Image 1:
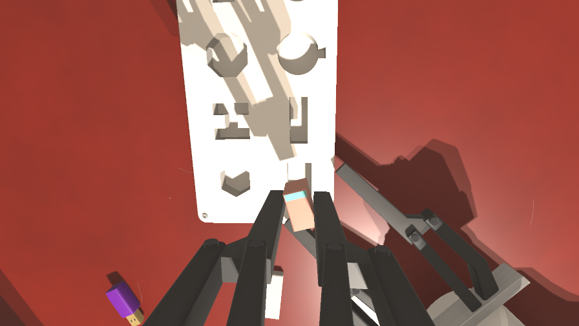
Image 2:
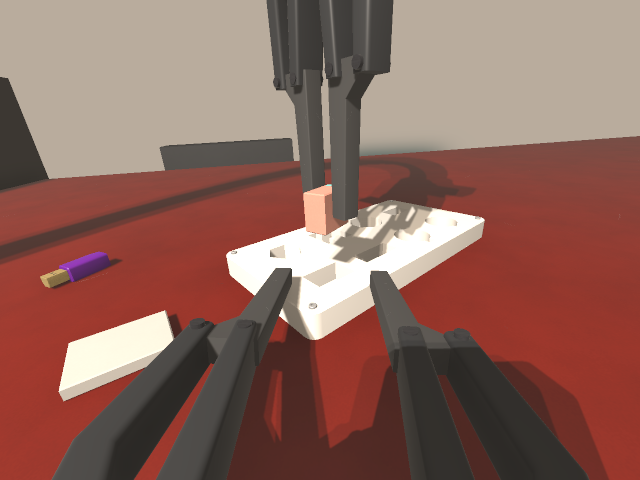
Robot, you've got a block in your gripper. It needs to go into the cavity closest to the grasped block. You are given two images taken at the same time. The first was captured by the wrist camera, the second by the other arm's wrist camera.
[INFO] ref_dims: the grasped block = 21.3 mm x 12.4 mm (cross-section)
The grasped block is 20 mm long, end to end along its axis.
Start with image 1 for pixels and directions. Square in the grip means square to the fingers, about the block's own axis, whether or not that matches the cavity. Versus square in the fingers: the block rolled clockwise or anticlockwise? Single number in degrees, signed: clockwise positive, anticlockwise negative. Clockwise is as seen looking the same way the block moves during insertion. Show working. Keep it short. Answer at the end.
Across its leading end, its midline runs from (291, 199) to (310, 194)
Square in the fingers, that would run from (291, 196) to (310, 197)
So it's rolled about 16° anticlockwise
=> -16
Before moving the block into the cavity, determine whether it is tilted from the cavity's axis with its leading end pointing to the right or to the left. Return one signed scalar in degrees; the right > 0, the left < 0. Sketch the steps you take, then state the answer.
Leading end at (300, 196)
20 mm back along its center line: (300, 210)
If it were straight, that would be at (300, 210)
The difference has a component of 0.0 px to the right
At about 1.97 px/mm, that's 0.0 / 1.97 = 0.0 mm
Its rear end leans asin(0.0 / 20) = 0° that way
=> 0
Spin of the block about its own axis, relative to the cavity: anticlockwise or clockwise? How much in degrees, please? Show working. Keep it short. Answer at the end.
Across its leading end, its midline runs from (291, 199) to (310, 194)
Matched to the cavity, that would run from (291, 196) to (310, 196)
So it's rolled about 15° anticlockwise
=> 15° anticlockwise
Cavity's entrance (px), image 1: (299, 181)
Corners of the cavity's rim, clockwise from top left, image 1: (286, 163), (311, 162), (311, 198), (287, 198)
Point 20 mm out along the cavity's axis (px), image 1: (298, 190)
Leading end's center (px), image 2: (327, 227)
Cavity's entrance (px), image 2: (328, 274)
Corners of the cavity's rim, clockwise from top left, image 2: (302, 276), (335, 262), (354, 271), (321, 288)
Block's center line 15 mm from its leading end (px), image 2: (326, 199)
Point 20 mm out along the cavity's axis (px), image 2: (327, 241)
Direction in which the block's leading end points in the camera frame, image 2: [0.05, 0.92, 0.38]
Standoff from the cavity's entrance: 28.6 mm
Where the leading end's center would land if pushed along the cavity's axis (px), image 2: (329, 275)
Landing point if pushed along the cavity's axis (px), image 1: (301, 181)
